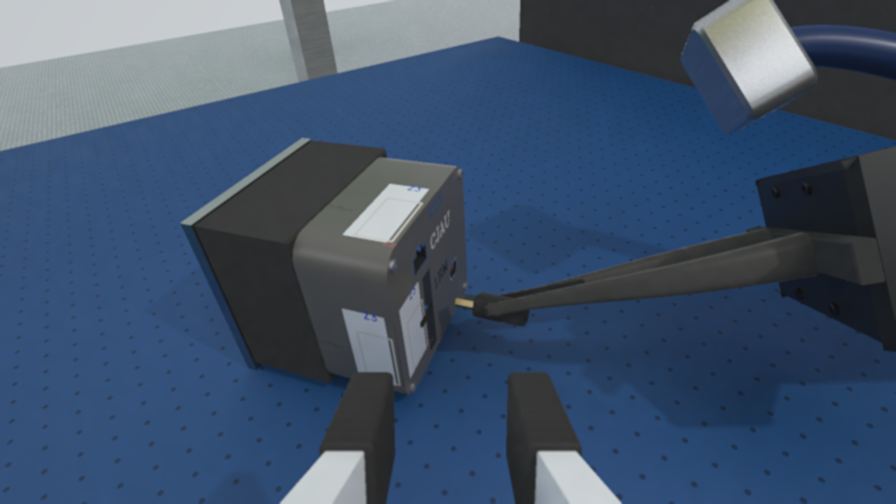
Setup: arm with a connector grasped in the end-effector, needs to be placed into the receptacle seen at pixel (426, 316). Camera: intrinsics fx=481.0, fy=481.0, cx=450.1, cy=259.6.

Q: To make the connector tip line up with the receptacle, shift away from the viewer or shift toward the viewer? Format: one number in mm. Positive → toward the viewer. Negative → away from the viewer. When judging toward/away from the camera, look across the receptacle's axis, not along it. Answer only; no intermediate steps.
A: 10.8
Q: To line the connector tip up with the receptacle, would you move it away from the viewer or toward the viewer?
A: toward
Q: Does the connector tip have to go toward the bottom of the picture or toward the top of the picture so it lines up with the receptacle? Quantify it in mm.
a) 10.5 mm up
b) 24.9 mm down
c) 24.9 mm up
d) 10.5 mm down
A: d
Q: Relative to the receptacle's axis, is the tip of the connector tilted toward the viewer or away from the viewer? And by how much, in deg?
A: 0°
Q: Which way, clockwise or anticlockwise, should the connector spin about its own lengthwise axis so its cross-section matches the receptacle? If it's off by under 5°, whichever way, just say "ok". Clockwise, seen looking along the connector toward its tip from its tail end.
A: anticlockwise
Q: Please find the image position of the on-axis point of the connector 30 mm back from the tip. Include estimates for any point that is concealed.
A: (521, 312)
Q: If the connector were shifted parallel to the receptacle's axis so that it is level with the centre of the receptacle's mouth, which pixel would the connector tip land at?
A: (438, 295)
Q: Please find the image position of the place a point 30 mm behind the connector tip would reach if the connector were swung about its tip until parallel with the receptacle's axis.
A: (521, 312)
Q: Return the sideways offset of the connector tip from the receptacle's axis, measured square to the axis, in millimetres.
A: 15.1 mm
